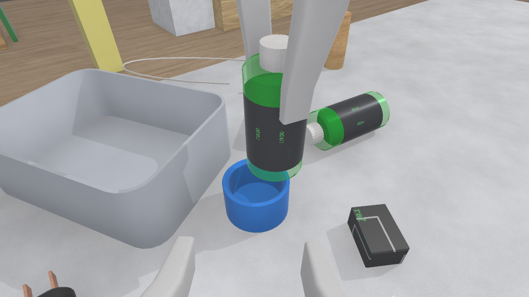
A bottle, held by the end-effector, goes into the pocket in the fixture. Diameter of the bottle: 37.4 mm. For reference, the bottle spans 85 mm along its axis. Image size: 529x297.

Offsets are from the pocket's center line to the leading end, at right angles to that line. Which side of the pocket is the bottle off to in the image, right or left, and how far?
Right, 12.9 mm
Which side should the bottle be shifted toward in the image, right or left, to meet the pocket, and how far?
Left, 12.9 mm
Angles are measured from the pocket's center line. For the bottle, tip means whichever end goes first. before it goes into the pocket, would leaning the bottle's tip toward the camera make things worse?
no
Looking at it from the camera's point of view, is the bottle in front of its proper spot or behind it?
behind
